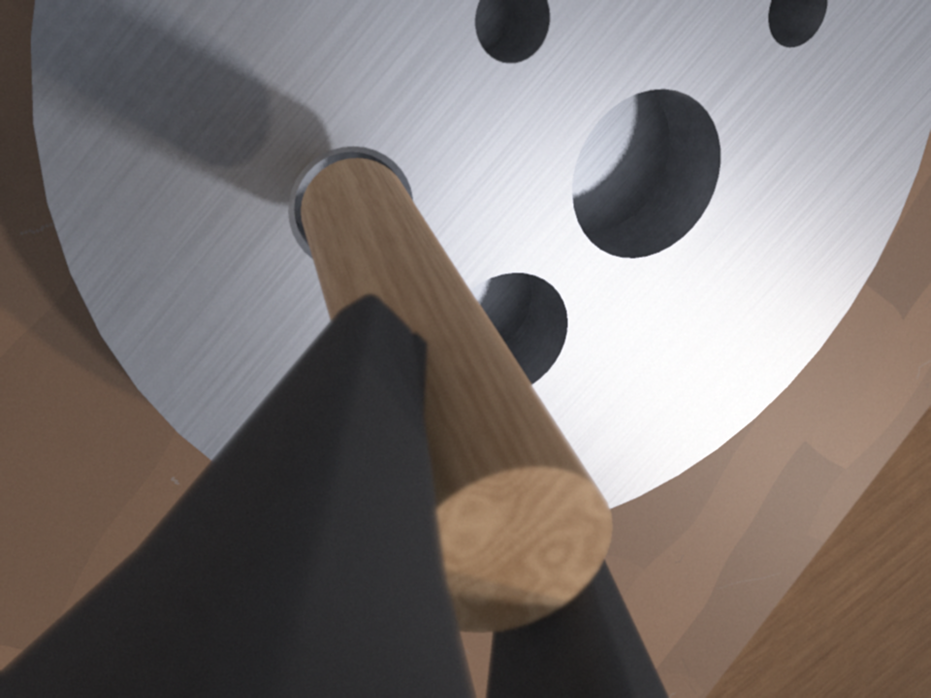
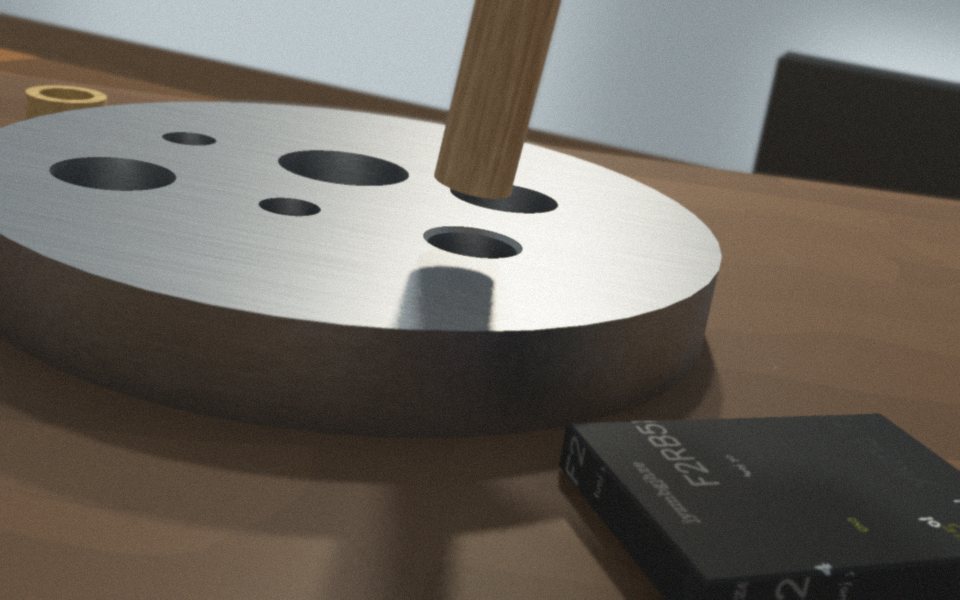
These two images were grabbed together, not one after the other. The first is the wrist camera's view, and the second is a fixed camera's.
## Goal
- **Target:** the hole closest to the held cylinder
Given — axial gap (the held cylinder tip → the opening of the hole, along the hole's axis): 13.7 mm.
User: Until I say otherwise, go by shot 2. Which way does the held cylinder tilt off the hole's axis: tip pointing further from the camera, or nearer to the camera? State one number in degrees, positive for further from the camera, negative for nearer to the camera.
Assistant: 2
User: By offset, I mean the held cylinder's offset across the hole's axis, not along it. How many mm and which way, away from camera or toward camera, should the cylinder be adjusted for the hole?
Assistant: 4 mm away from the camera.
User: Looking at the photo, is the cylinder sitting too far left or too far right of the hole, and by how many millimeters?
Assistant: Too far left, 2 mm
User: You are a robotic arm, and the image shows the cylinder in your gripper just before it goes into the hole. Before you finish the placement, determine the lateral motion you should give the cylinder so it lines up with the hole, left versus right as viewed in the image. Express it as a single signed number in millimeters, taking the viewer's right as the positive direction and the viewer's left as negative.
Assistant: +2 mm
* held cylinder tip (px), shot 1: (355, 211)
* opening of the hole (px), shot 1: (352, 210)
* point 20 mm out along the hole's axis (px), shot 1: (383, 247)
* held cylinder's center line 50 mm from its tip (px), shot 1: (433, 382)
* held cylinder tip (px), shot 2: (472, 184)
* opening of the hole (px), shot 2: (473, 241)
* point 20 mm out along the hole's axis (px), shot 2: (486, 151)
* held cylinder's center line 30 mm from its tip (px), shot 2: (507, 42)
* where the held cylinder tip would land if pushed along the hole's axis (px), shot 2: (463, 246)
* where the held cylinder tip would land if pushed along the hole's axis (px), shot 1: (336, 188)
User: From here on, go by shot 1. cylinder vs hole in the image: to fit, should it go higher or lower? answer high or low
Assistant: low
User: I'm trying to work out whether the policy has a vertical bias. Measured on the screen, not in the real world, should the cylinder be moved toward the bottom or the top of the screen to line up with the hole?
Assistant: Bottom
